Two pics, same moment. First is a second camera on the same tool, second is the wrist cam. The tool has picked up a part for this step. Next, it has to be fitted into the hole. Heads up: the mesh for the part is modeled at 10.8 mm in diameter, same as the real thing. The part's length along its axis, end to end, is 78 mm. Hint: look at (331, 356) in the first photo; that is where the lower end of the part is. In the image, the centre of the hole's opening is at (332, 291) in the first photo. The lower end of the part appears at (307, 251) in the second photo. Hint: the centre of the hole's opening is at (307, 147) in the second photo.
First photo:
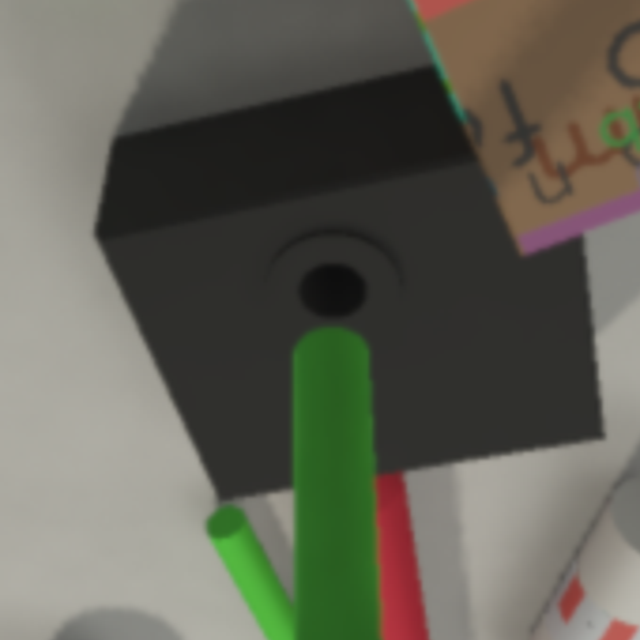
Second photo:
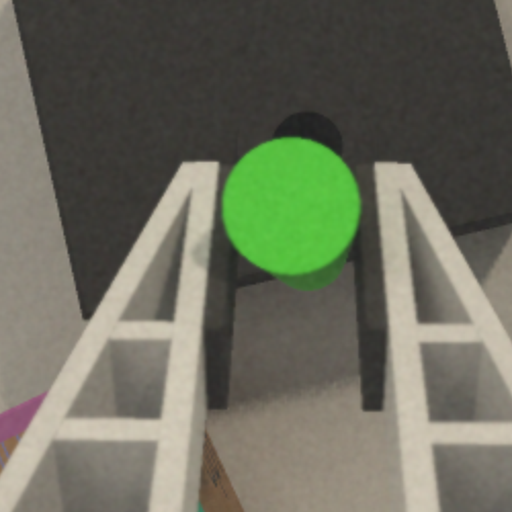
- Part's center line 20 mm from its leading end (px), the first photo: (333, 456)
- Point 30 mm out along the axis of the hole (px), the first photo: (331, 411)
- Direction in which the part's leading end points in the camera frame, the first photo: [-0.01, -0.80, 0.60]
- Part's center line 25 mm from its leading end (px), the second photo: (304, 241)
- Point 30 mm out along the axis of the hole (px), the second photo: (308, 121)
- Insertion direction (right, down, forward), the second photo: [0.02, 0.08, 1.00]
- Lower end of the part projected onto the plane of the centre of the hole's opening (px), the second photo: (305, 262)
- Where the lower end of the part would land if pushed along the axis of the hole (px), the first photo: (333, 195)

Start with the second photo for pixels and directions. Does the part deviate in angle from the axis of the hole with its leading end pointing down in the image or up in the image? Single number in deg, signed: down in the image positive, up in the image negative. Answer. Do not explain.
0

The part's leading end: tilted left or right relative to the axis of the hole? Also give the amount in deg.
2 degrees right

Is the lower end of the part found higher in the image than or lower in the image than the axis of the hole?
Lower
